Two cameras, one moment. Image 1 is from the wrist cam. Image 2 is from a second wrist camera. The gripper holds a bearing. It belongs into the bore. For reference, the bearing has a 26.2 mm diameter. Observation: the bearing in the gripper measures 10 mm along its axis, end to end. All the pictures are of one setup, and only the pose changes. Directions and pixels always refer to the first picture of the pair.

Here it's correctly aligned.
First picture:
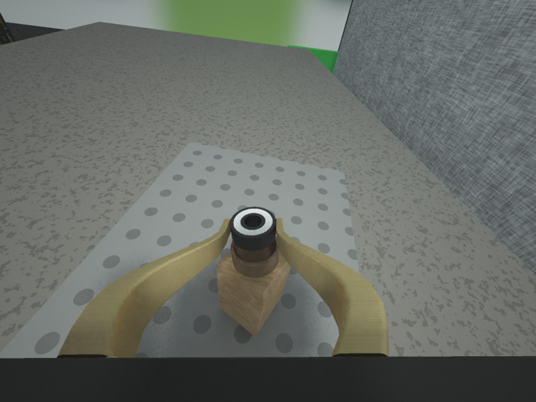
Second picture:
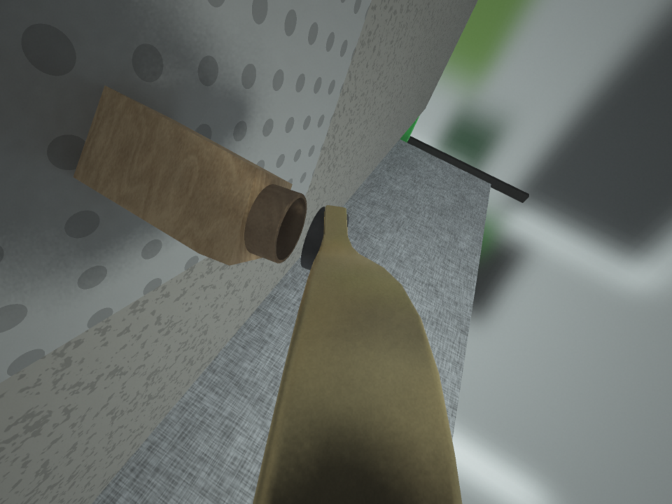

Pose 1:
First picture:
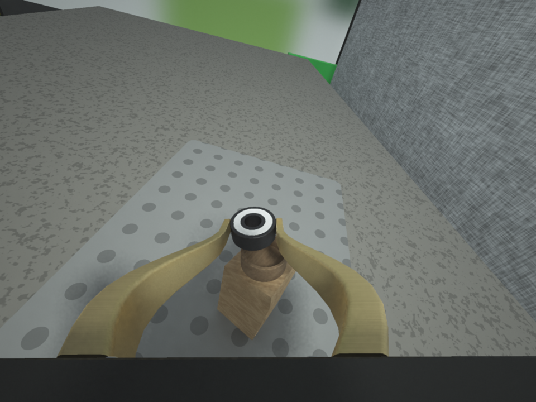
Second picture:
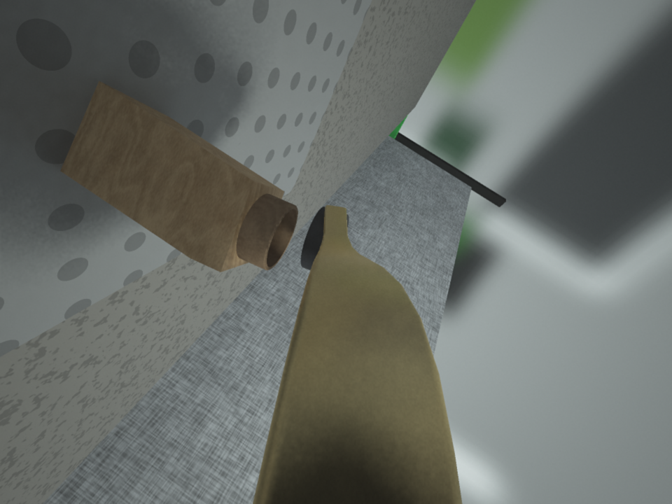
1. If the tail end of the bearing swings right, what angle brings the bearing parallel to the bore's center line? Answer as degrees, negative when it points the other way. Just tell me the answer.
6

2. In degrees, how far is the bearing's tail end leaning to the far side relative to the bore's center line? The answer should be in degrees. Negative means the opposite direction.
-1

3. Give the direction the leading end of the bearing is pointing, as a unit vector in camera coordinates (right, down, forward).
[0.02, 0.79, 0.61]

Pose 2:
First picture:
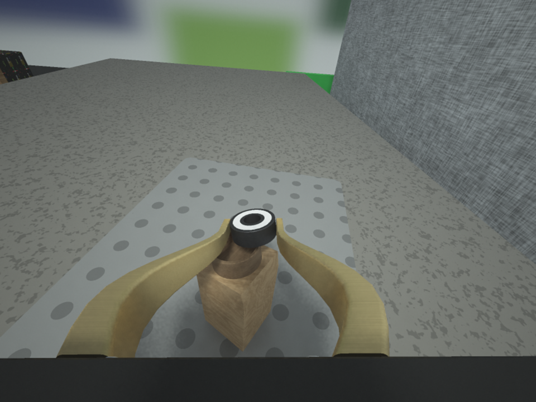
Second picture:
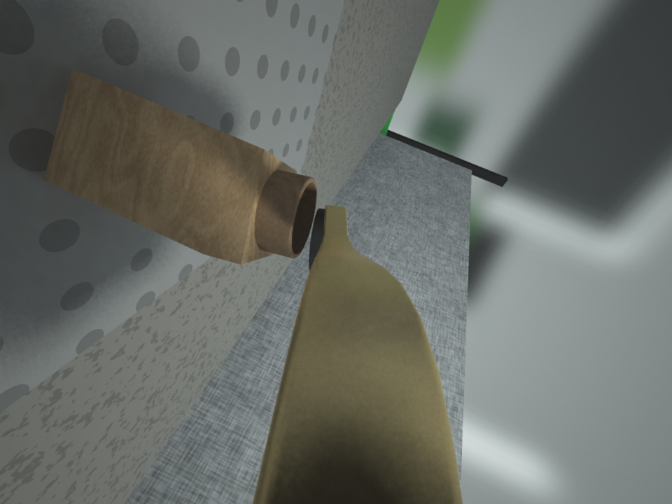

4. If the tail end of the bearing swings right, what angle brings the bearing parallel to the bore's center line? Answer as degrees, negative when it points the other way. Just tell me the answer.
2

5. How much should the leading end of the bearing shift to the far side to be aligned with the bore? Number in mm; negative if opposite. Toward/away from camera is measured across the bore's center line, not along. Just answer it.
-1.4

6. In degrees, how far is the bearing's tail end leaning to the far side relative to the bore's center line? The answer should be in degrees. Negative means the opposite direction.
7

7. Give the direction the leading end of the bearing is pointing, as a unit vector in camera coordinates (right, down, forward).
[0.11, 0.90, 0.43]
